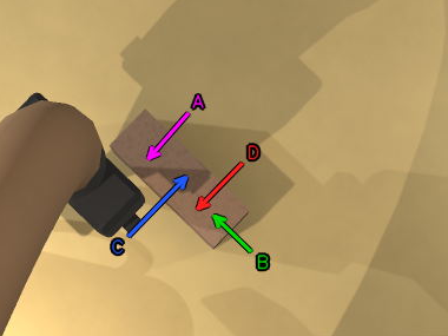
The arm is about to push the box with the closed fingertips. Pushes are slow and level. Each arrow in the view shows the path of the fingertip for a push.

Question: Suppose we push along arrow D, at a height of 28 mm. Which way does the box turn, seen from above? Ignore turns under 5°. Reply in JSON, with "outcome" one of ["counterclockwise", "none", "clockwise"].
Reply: {"outcome": "clockwise"}
